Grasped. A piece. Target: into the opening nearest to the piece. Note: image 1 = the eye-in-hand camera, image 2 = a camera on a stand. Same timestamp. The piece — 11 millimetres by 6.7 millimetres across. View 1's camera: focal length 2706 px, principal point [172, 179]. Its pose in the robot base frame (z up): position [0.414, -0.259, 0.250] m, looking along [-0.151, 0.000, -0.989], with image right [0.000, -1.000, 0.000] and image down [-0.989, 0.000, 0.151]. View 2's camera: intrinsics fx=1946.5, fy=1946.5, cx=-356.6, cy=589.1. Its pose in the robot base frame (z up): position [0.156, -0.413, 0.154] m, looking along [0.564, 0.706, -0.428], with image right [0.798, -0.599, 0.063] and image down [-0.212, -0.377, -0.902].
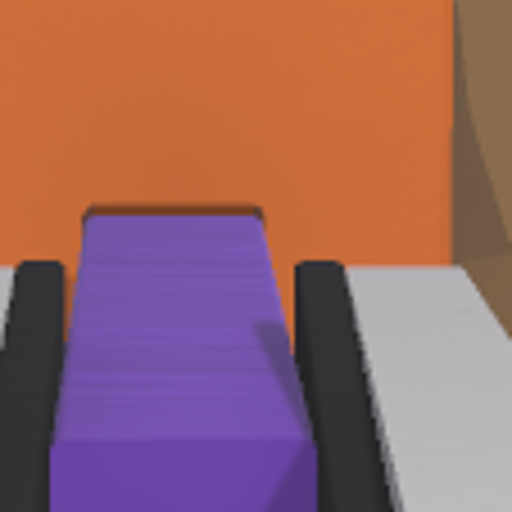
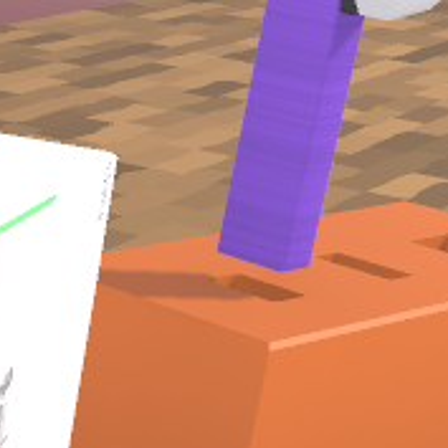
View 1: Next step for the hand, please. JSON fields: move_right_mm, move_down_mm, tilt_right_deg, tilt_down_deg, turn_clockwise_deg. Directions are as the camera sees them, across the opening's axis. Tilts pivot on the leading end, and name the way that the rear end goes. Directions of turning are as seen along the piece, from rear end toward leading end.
{"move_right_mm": 0.0, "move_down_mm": 0.2, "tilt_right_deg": 0, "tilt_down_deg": 0, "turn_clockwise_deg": 0}
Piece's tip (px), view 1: [173, 269]
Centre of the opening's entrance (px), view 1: [173, 260]
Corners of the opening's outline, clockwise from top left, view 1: [81, 204], [265, 204], [264, 316], [82, 316]
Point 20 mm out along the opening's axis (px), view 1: [173, 324]
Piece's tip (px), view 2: [262, 258]
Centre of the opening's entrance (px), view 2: [256, 287]
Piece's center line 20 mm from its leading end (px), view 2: [293, 111]
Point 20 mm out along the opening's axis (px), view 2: [285, 141]
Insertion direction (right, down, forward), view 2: [-0.06, 0.90, 0.43]
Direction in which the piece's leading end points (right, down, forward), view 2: [-0.07, 0.90, 0.43]
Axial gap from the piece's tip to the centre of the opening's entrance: 4 mm
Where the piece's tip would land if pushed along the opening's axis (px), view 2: [256, 287]
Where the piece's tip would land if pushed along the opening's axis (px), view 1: [173, 257]
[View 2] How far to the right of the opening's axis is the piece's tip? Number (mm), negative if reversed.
0
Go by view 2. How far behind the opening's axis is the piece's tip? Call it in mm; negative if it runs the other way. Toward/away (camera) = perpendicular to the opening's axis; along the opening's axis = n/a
0
